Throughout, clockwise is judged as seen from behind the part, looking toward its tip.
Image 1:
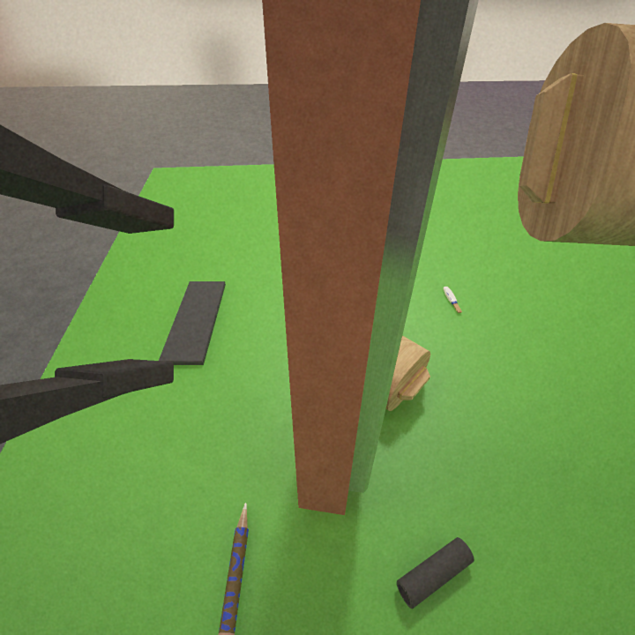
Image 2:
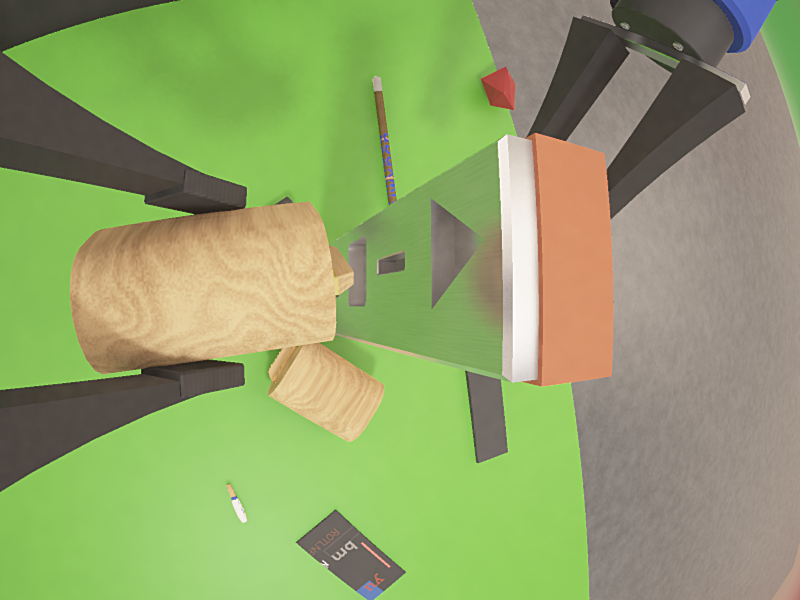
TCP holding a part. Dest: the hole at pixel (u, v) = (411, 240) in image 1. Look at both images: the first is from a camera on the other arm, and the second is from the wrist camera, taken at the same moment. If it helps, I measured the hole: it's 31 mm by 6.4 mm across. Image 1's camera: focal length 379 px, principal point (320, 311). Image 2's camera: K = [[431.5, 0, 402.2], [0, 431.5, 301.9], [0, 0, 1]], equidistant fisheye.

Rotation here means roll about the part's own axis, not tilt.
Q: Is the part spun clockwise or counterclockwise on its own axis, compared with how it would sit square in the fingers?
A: Clockwise
